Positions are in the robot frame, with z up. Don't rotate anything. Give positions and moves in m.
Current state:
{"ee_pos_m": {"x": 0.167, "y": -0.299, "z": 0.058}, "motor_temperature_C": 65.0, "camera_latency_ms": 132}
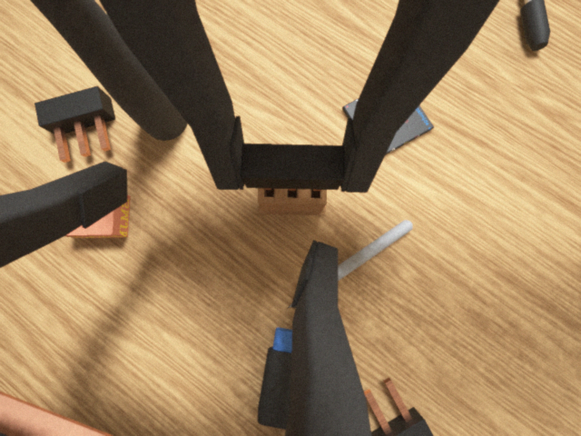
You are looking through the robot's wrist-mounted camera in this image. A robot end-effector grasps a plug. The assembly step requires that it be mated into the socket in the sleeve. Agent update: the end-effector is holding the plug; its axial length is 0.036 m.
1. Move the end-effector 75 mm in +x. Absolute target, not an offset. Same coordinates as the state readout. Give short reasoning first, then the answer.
Now at {"x": 0.167, "y": -0.299, "z": 0.058}
Move by {"x": 0.075, "y": 0.000, "z": 0.000}
x: 0.167 + 0.075 = 0.242
y: -0.299 + 0.000 = -0.299
z: 0.058 + 0.000 = 0.058
=> {"x": 0.242, "y": -0.299, "z": 0.058}
